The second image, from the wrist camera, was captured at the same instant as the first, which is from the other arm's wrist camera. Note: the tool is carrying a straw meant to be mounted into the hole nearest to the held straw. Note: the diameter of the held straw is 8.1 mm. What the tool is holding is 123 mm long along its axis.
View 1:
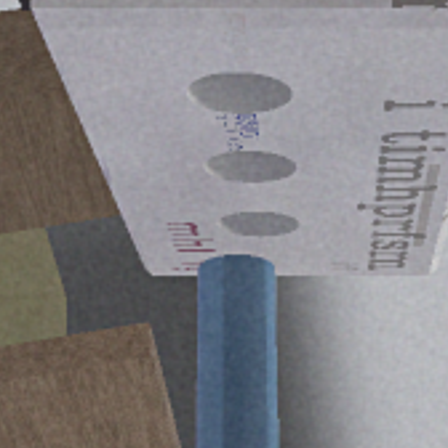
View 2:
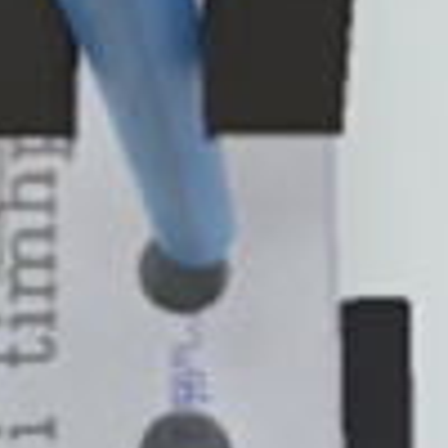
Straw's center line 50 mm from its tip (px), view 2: [169, 135]
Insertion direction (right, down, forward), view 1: [-0.01, -0.94, 0.35]
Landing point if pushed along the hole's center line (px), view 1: [238, 171]

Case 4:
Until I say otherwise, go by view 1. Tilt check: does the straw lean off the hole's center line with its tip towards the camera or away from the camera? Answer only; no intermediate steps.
Away
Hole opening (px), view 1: [250, 167]
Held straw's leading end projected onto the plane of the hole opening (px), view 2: [196, 256]
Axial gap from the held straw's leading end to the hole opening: 11.0 mm

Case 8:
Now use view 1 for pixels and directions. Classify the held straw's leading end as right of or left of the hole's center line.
Left

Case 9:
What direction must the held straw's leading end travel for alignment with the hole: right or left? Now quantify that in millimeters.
Right, 1.2 mm
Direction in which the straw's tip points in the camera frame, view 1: [-0.04, -0.88, 0.47]
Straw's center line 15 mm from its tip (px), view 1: [237, 407]
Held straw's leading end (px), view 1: [236, 269]
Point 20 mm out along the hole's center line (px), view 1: [246, 350]
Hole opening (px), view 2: [183, 270]
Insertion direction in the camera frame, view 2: [-0.03, 0.21, 0.98]
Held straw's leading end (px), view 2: [195, 228]

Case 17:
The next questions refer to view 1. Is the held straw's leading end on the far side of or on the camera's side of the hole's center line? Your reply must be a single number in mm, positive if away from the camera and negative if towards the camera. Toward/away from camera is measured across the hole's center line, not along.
1.5

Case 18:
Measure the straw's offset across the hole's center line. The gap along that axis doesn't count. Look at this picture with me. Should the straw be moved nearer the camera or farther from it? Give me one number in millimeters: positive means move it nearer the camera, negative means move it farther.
+1.5 mm

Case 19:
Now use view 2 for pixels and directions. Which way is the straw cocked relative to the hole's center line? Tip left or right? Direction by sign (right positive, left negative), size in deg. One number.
2

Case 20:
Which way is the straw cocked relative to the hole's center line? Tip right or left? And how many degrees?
Right, 2°
